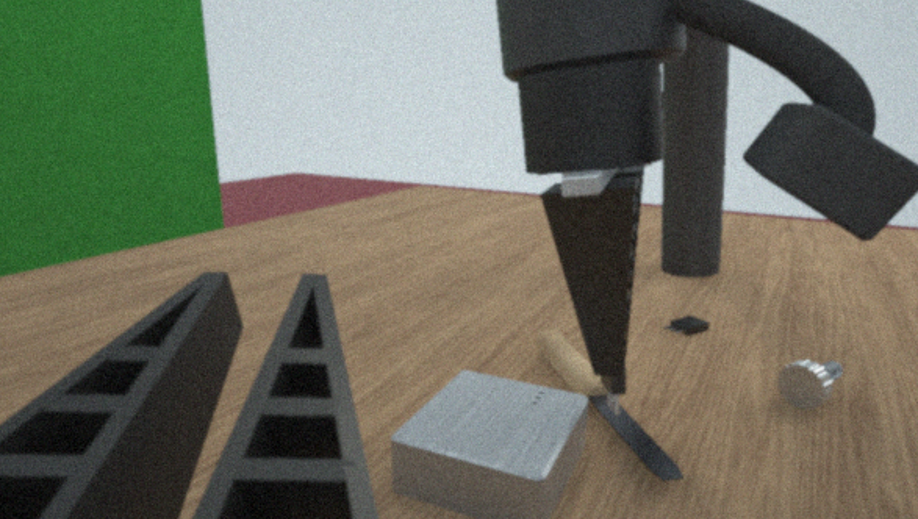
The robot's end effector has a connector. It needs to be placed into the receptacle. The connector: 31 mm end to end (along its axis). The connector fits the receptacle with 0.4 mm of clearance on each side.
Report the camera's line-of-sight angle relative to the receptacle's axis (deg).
62°

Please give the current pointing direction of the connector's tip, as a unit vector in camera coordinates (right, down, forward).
[0.04, 0.99, 0.13]

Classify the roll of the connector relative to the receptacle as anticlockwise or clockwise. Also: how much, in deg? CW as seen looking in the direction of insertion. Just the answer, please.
Anticlockwise, 28°

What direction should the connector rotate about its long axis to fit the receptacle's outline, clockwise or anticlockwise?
Clockwise

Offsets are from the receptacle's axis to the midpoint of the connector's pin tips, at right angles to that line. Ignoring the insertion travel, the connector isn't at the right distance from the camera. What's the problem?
It's too close to the camera.

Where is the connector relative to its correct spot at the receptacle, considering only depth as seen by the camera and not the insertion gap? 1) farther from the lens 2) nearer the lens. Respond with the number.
2

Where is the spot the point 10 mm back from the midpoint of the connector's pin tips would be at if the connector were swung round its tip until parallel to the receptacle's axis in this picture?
(614, 388)

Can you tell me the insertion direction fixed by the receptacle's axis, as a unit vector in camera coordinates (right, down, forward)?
[-0.01, 0.96, 0.27]

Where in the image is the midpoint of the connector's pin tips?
(613, 409)

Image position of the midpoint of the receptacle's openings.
(538, 397)

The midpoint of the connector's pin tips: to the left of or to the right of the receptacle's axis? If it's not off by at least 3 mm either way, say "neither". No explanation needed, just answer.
Right

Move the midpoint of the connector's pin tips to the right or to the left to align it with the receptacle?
Left

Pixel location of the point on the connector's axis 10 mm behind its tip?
(612, 387)

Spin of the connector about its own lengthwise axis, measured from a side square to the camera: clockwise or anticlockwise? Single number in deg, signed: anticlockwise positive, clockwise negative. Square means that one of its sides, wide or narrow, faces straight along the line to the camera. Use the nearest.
17

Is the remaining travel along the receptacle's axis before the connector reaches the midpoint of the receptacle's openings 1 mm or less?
Yes

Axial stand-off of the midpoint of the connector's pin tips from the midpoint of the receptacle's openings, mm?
1.0 mm

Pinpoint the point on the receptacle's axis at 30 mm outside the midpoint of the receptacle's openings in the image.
(541, 334)
